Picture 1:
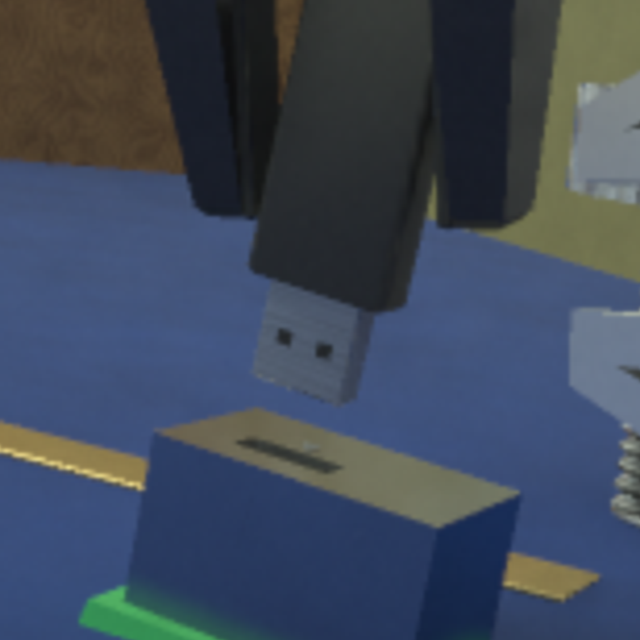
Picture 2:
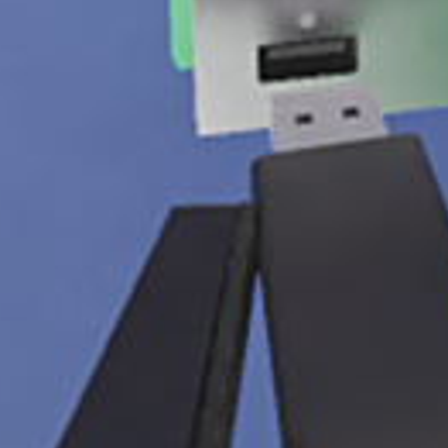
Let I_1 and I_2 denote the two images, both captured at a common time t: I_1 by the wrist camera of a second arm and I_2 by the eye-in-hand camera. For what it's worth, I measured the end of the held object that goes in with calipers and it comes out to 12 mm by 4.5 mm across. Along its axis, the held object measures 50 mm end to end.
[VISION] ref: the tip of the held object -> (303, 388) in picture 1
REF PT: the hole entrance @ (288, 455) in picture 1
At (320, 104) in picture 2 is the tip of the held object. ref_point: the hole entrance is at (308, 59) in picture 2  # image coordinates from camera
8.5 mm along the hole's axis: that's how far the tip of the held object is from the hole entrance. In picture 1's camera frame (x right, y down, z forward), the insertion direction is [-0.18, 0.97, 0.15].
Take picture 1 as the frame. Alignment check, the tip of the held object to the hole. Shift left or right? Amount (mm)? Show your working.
Tip at (303, 388), hole at (288, 455)
Gap along the axis ≈ 8.5 mm
Pushed straight in, it lands at (289, 457)
Its miss has a component of 1.4 px right
Scale that way ≈ 8.55 px/mm
Offset = 1.4 / 8.55 = 0.2 mm
Answer: left, 0.2 mm

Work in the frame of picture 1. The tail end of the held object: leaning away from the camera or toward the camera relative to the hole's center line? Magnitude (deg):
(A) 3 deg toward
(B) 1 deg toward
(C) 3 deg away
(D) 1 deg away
A

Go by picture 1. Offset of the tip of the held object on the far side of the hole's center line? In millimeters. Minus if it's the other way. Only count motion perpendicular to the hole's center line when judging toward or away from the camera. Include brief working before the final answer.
Picture 1: tip at (303, 388), hole at (288, 455)
Picture 2: tip at (320, 104), hole at (308, 59)
Let g be the gap along the axis, d the offset away from picture 1's camera, and s the offset to the right in picture 1
s ≈ 0.2 mm
In picture 1 it looks 7.9 mm out along the axis: 0.97 g + 0.25 d = 7.9
In picture 2 it looks 5.0 mm out along the axis: 0.5 g - 0.82 d - 0.28 s = 5.0
Solving: g = 8.4 mm, d = -1.0 mm
Answer: -1.0
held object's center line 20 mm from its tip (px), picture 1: (339, 222)
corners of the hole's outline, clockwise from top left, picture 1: (231, 442), (253, 437), (346, 467), (325, 474)
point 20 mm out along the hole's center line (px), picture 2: (325, 158)
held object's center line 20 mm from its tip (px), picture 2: (350, 223)
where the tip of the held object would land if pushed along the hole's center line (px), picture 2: (313, 65)

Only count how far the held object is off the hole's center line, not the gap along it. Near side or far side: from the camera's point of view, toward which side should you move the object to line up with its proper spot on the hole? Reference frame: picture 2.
Near side
